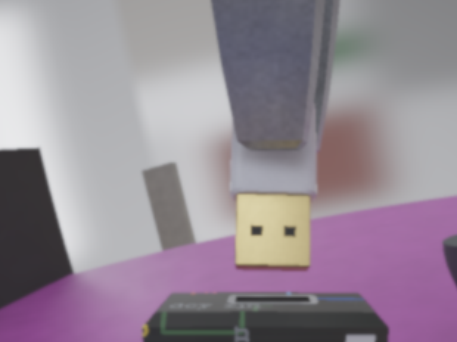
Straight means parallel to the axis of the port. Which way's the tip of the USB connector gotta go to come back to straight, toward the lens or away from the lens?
Away
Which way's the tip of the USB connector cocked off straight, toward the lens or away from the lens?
Toward
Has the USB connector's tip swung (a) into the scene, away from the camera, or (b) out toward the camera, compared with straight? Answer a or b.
b
